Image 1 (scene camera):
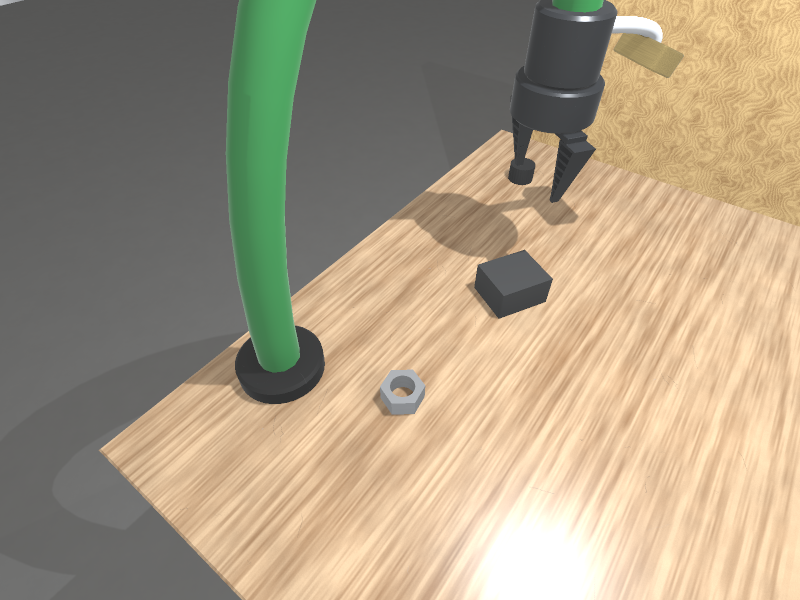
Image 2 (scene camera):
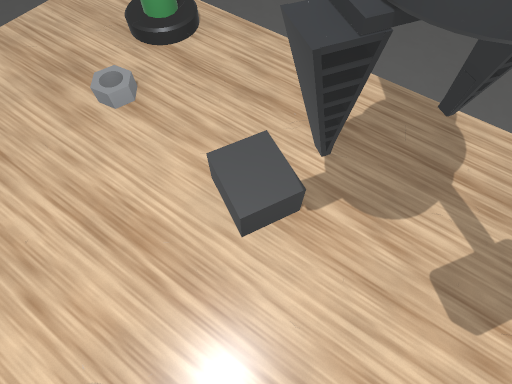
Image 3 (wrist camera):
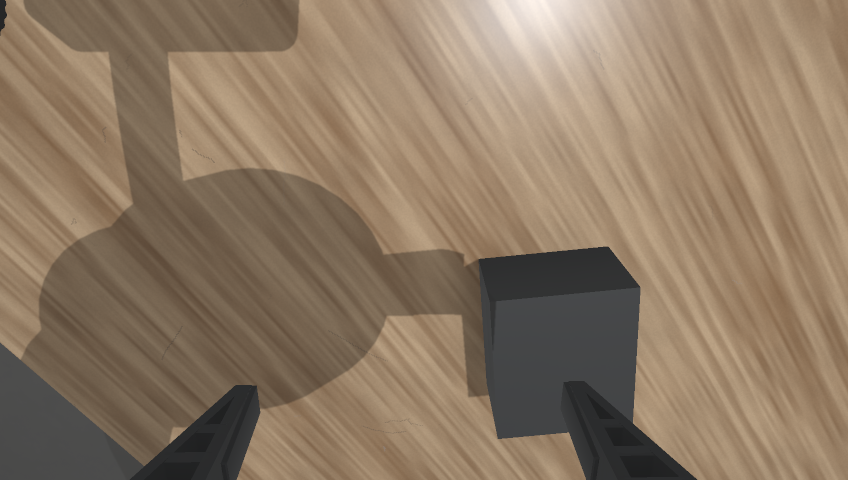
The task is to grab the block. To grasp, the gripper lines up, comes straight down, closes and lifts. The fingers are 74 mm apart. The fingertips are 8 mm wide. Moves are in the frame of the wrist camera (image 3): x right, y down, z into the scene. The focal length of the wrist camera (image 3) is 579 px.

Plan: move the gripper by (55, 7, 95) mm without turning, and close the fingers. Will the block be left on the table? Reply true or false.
false

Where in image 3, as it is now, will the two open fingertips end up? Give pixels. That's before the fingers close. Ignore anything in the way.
(461, 353) and (641, 351)

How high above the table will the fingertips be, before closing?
28 mm

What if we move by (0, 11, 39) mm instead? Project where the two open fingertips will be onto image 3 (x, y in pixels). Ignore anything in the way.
(294, 399) and (532, 397)

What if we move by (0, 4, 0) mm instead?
(258, 415) and (561, 411)

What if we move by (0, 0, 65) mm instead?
(310, 348) and (518, 346)

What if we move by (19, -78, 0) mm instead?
(335, 75) and (637, 76)

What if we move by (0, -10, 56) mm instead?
(305, 325) and (522, 323)

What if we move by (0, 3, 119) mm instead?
(334, 331) and (498, 330)
